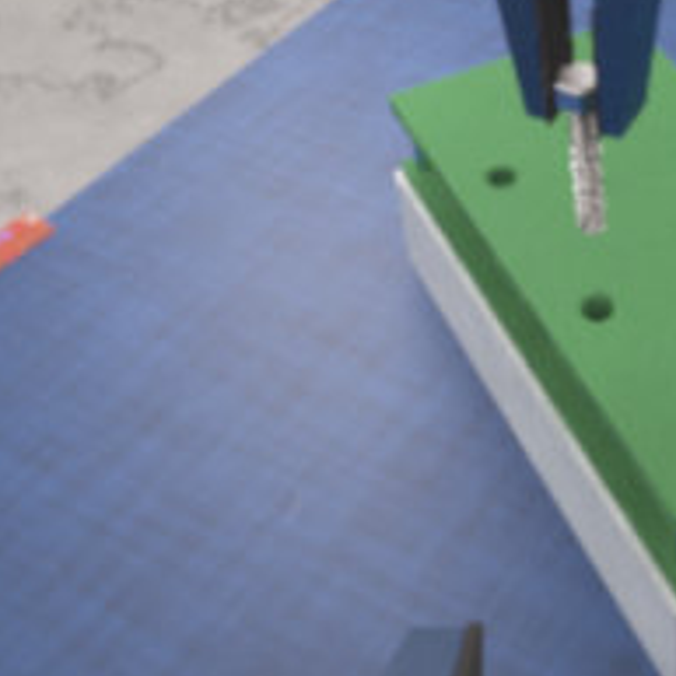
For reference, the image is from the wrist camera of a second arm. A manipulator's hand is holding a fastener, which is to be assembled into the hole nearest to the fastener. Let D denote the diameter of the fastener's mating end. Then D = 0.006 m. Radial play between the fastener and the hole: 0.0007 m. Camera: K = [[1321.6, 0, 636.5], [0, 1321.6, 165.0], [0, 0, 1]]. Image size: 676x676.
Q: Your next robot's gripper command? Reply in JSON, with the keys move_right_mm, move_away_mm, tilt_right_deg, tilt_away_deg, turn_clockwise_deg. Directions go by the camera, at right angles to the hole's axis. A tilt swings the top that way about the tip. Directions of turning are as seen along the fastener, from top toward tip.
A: {"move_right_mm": 0.0, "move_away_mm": -0.1, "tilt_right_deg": 0, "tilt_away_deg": 0, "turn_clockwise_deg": 0}
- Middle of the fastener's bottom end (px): [591, 225]
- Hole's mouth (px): [597, 307]
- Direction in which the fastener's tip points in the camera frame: [0.04, 0.77, 0.64]
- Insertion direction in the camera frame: [0.03, 0.77, 0.63]
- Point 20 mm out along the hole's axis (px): [592, 242]
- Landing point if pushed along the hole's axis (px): [597, 307]
